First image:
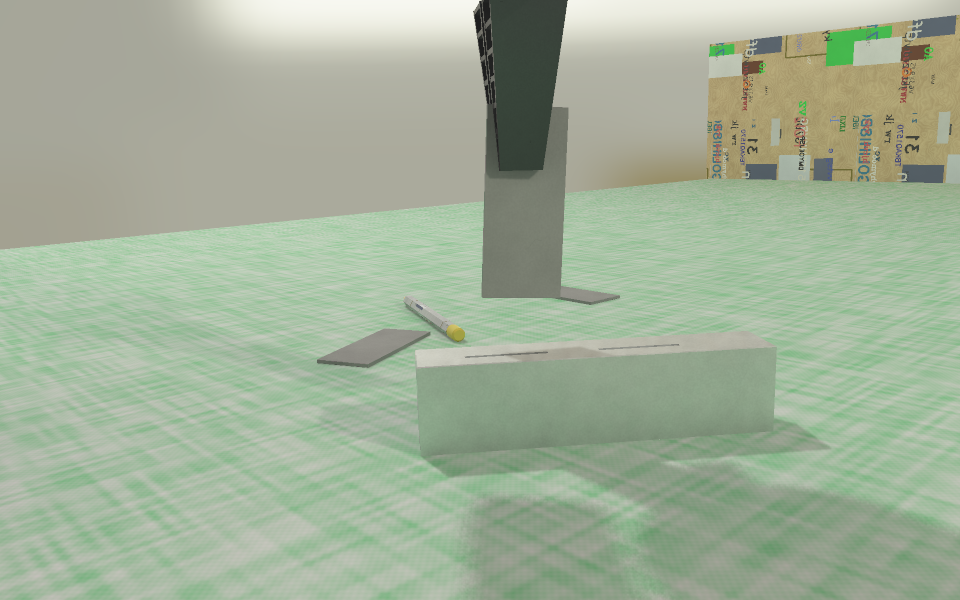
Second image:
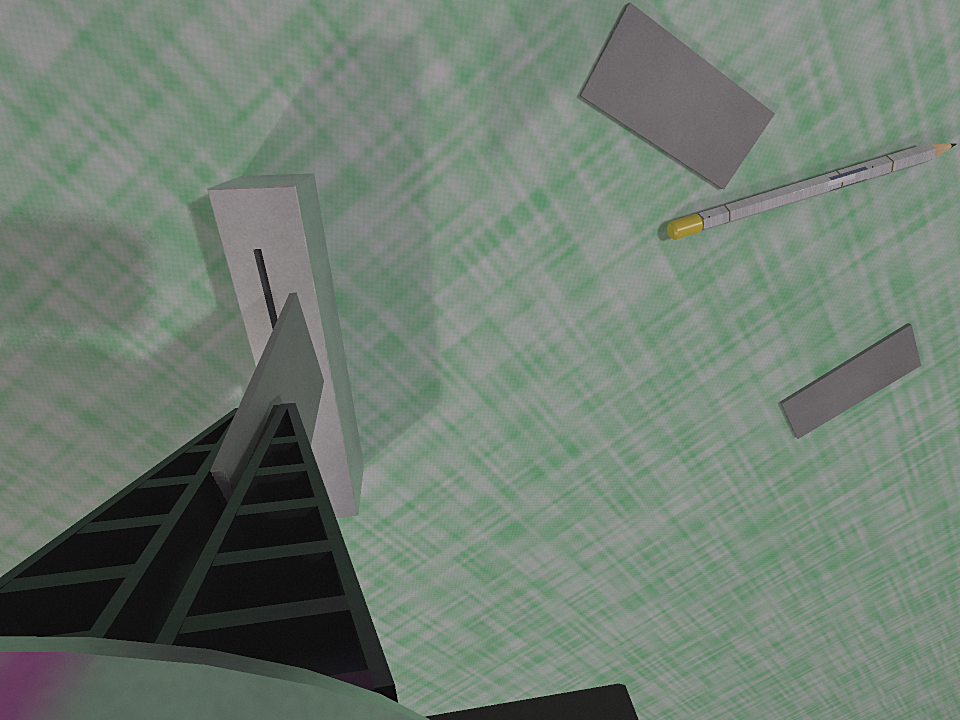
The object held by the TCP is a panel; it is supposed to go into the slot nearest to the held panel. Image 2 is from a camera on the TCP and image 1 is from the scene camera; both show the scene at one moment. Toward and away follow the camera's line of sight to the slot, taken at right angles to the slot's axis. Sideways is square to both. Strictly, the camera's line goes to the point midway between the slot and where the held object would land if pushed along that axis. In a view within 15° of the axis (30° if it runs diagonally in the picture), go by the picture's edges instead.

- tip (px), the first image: [521, 297]
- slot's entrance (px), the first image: [506, 354]
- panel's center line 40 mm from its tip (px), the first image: [524, 195]
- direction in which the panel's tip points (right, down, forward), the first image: [-0.03, 0.99, 0.17]
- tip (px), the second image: [307, 339]
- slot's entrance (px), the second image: [268, 296]
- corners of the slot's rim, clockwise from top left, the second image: [253, 249], [261, 248], [282, 339], [275, 340]
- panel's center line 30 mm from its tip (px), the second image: [291, 394]
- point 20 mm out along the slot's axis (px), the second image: [251, 319]
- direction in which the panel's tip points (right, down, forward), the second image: [-0.17, -0.51, 0.84]
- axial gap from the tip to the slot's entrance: 19 mm
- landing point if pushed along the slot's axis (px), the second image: [317, 316]
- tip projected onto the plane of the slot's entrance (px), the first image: [522, 344]

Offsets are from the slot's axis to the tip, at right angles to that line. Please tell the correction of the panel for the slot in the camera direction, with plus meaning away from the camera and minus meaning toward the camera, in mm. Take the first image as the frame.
-16 mm

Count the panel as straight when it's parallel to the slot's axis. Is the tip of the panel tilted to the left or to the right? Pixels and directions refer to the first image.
The tip is tilted to the left.

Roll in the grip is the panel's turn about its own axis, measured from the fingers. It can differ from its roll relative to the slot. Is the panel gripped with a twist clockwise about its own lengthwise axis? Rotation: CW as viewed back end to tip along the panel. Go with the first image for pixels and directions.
no

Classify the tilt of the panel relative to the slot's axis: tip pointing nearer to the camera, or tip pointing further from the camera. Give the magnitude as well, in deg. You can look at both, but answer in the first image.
nearer, 2°

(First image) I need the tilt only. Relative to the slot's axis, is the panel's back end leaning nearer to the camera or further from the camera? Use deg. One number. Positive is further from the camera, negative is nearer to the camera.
2

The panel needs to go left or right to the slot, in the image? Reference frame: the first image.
Left

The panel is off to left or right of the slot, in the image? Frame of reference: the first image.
Right

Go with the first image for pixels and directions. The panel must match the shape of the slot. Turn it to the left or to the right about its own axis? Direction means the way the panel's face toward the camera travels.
left

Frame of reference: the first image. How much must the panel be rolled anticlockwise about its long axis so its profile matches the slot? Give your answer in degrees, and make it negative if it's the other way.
-4
